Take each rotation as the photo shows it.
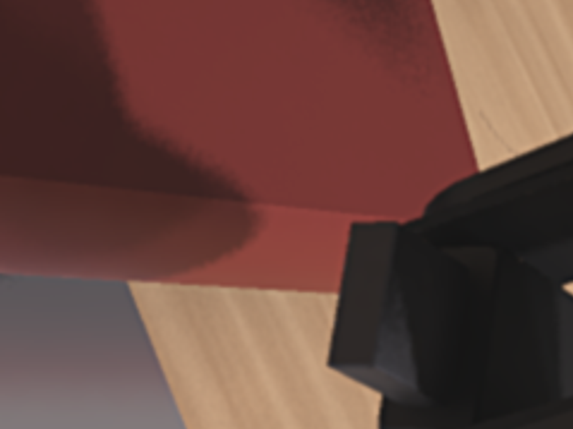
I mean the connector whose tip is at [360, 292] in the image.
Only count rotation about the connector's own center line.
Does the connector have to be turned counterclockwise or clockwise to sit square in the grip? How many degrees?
17° counterclockwise
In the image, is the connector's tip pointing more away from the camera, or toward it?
Toward
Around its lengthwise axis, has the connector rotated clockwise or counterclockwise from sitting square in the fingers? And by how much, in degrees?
17° clockwise
